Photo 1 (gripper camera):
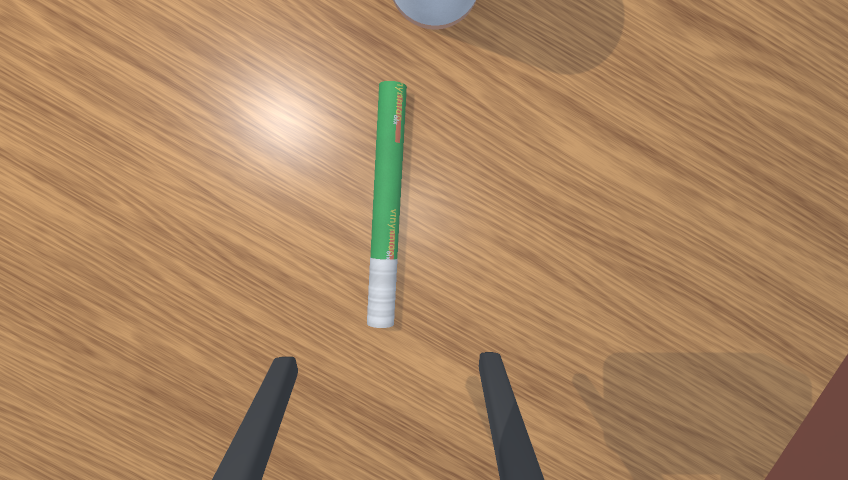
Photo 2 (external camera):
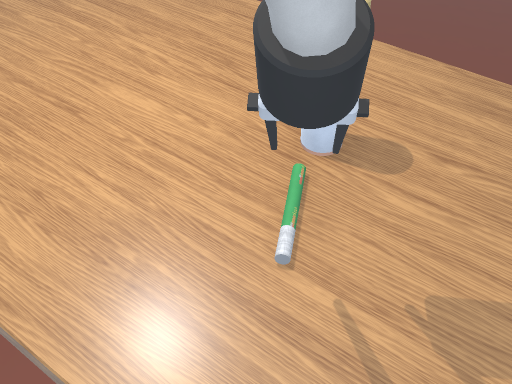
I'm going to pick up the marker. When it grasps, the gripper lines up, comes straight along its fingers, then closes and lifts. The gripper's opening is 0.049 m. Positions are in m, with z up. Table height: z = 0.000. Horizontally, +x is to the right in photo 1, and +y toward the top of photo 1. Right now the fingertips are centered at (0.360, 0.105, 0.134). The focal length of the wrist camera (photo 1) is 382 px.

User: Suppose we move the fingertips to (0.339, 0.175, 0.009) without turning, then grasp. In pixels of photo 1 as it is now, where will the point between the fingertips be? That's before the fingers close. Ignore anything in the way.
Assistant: (367, 162)

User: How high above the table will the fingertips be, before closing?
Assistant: 0.009 m

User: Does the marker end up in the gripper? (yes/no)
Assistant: yes

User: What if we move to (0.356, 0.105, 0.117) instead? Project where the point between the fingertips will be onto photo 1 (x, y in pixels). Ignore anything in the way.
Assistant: (378, 342)

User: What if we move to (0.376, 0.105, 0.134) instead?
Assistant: (446, 362)

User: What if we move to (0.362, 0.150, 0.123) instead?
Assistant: (397, 194)

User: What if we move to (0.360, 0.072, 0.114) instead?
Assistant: (393, 438)

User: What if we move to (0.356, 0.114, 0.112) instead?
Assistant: (381, 308)

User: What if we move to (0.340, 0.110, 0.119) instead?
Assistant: (325, 326)

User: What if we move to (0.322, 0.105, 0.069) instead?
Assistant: (313, 305)
